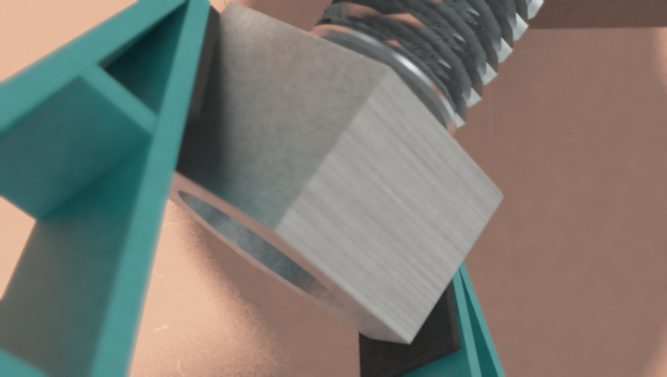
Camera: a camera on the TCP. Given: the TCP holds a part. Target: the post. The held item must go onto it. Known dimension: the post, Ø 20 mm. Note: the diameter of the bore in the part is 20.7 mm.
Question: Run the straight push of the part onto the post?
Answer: Yes. It's lined up and straight, so push it straight on.
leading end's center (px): (351, 121)
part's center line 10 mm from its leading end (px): (298, 196)
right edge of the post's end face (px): (442, 141)
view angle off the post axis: 69°
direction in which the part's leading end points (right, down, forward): [0.56, -0.80, 0.22]
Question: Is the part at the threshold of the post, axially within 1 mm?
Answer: no
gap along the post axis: 4.1 mm
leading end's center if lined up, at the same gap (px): (354, 122)
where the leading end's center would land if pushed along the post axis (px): (372, 92)
